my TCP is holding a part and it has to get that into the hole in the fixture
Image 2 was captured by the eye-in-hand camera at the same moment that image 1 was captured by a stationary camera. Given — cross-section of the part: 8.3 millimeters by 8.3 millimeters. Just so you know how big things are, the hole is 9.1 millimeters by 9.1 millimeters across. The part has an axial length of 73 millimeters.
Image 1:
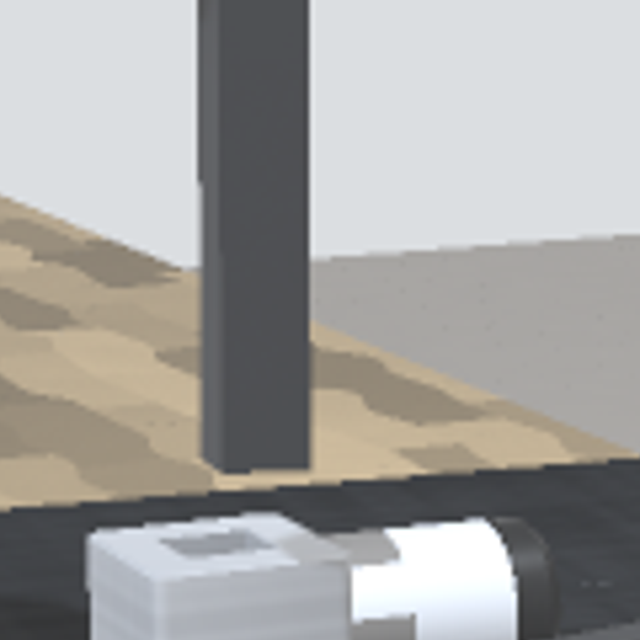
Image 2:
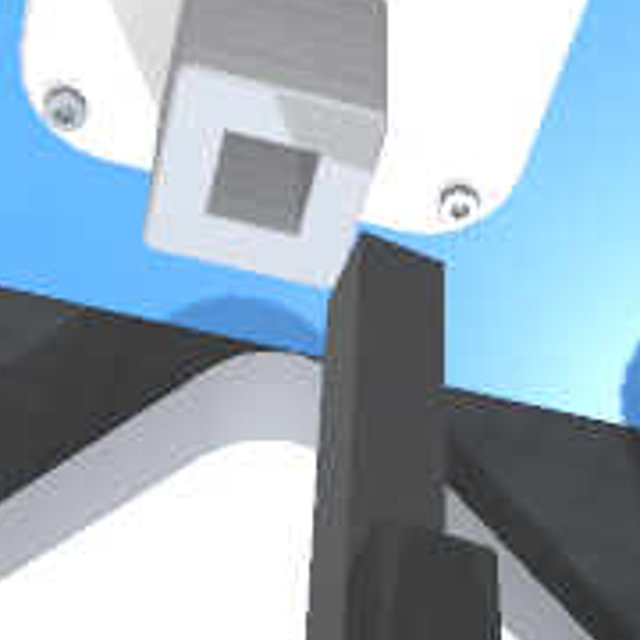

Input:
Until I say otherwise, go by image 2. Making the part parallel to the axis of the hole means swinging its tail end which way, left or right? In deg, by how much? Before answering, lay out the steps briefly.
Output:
Tip at [385, 282]
30 mm back along its center line: [379, 488]
If it were straight, that would be at [386, 501]
The difference has a component of 8.2 px left
At about 12.16 px/mm, that's 8.2 / 12.16 = 0.7 mm
Its tail end leans asin(0.7 / 30) = 1° that way, so its tip points right
Answer: 1° right

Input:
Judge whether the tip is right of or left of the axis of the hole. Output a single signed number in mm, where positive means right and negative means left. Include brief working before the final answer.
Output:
Tip at [385, 282], hole at [262, 185]
Gap along the axis ≈ 9.9 mm
Pushed straight in, it lands at [384, 220]
Its miss has a component of 123.7 px right
Scale that way ≈ 10.47 px/mm
Offset = 123.7 / 10.47 = 11.8 mm
Answer: 11.8

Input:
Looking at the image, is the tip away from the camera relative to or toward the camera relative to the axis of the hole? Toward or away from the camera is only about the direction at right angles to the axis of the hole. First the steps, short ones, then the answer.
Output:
Image 2: tip at [385, 282], hole at [262, 185]
Image 1: tip at [255, 465], hole at [217, 542]
Let g be the gap along the axis, d the offset away from image 2's camera, and s the offset to the right in image 2
s ≈ 11.8 mm
In image 2 it looks 7.5 mm out along the axis: 0.54 g + 0.84 d - 0.05 s = 7.5
In image 1 it looks 7.0 mm out along the axis: 0.97 g - 0.12 d - 0.19 s = 7.0
Solving: g = 9.9 mm, d = 3.2 mm
Answer: Away

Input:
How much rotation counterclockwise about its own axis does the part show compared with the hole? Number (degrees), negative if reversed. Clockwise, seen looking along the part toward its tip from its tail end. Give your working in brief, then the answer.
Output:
Across its tip, its midline runs from [343, 266] to [425, 297]
Matched to the hole, that would run from [342, 271] to [427, 292]
So it's rolled about 8° clockwise
Answer: -8

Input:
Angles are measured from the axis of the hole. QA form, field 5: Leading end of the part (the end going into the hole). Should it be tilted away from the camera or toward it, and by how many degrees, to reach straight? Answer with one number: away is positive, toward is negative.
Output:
-3°

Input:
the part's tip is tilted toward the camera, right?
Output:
no
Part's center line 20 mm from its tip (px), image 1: [254, 246]
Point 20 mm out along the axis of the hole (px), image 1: [210, 334]
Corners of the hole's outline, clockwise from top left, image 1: [155, 537], [245, 528], [279, 547], [188, 557]
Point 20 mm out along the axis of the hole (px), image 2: [253, 314]
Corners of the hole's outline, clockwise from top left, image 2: [224, 131], [320, 154], [297, 236], [205, 214]
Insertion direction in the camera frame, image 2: [0.01, -0.78, 0.63]
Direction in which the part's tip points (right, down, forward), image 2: [0.03, -0.75, 0.66]
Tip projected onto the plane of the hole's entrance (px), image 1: [259, 570]

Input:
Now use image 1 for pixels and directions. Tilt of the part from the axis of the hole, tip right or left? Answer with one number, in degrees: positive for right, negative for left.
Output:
-1

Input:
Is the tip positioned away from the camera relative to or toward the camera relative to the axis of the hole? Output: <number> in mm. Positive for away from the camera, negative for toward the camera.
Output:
-11.6
